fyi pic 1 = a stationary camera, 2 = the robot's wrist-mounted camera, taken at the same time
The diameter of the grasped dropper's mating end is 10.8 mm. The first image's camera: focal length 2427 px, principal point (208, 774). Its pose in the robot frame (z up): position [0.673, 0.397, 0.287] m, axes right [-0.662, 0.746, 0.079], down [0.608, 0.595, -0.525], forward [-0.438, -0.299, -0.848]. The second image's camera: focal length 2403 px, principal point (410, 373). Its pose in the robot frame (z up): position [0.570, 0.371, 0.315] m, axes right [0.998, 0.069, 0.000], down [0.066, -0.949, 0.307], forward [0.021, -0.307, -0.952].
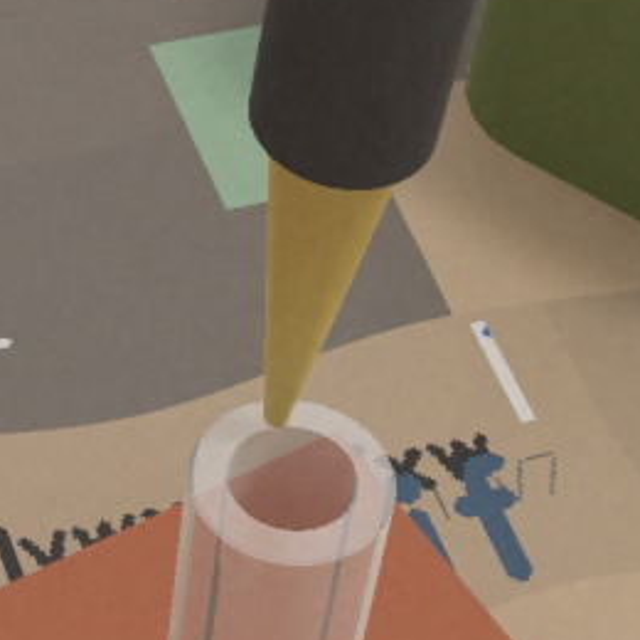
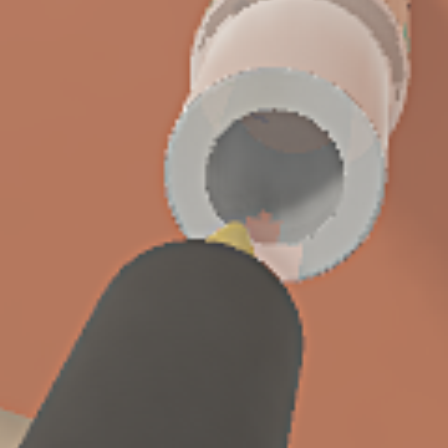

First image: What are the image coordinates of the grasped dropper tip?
(276, 417)
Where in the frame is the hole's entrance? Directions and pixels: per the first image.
(292, 478)
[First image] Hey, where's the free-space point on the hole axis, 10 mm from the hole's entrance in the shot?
(305, 401)
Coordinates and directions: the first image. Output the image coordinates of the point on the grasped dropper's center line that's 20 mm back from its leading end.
(311, 258)
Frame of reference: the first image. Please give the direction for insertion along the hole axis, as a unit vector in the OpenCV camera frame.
[-0.08, 0.52, 0.85]
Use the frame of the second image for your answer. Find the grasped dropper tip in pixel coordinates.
(235, 235)
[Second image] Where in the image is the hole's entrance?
(274, 177)
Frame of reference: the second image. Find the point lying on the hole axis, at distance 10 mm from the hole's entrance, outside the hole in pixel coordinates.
(267, 207)
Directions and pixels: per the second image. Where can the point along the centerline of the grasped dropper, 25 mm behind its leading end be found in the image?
(209, 307)
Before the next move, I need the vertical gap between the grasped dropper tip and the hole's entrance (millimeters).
1.6
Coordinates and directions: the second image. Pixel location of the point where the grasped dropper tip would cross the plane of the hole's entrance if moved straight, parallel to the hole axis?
(236, 229)
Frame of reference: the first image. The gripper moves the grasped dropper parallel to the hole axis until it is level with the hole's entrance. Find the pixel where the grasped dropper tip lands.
(274, 429)
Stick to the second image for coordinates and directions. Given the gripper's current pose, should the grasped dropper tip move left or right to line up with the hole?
right
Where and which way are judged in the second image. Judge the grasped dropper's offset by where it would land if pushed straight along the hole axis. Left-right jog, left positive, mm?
-3.2 mm
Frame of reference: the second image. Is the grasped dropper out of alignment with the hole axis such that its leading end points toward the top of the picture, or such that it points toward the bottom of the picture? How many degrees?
3 deg down
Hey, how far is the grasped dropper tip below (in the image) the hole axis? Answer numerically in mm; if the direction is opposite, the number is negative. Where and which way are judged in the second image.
4.3
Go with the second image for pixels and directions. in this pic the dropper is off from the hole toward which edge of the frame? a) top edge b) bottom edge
b
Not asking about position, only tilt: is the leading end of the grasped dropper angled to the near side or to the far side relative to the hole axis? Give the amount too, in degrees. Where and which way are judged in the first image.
1 deg to the far side
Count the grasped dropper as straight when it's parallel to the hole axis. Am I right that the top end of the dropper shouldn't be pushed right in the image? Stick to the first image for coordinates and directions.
Yes
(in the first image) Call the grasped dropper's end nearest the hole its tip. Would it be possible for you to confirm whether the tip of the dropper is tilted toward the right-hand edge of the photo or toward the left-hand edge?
It is tilted toward the left-hand edge.
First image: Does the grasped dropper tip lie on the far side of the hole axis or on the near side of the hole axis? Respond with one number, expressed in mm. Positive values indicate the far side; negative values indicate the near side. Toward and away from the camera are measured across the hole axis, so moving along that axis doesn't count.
4.9
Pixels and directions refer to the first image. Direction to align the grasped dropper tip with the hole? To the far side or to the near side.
near side
